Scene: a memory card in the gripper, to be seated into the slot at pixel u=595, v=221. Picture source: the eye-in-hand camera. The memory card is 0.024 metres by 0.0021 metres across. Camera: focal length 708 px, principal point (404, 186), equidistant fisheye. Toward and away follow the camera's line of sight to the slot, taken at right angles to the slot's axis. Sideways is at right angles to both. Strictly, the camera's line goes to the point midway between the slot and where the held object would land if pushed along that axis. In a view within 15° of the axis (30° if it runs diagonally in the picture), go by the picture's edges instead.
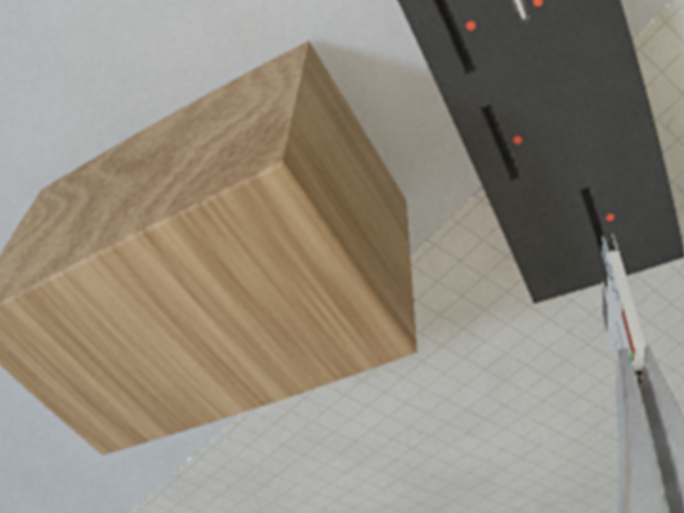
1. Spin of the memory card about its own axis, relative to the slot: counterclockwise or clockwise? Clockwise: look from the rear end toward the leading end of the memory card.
Clockwise
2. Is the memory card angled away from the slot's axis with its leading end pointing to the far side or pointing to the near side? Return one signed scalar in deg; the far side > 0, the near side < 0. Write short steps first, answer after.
If it were straight, the memory card would be seen about 44° from end-on
It's seen about 45° from end-on
Its rear end leans 45 - 44 = 1° to the far side, so its leading end points to the near side
=> -1
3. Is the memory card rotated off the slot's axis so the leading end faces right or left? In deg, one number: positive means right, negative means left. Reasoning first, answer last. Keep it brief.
Leading end at (607, 275)
20 mm back along its center line: (624, 341)
If it were straight, that would be at (624, 341)
The difference has a component of 0.2 px right
At about 4.9 px/mm, that's 0.2 / 4.9 = 0.0 mm
Its rear end leans asin(0.0 / 20) = 0° that way
=> 0
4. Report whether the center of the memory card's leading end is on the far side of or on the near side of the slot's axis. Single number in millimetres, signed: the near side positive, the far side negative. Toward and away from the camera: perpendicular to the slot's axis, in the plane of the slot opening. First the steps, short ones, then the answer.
Leading end at (607, 275), slot at (595, 221)
Gap along the axis ≈ 43.4 mm
Pushed straight in, it lands at (577, 167)
Its miss has a component of 56.8 px to the near side
Scale that way ≈ 2.84 px/mm
Offset = 56.8 / 2.84 = 20.0 mm
=> 20.0
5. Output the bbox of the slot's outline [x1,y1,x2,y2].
[580, 188, 608, 252]
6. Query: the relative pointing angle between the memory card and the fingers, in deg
1
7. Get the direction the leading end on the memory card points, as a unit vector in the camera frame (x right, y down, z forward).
[0.03, -0.58, 0.81]
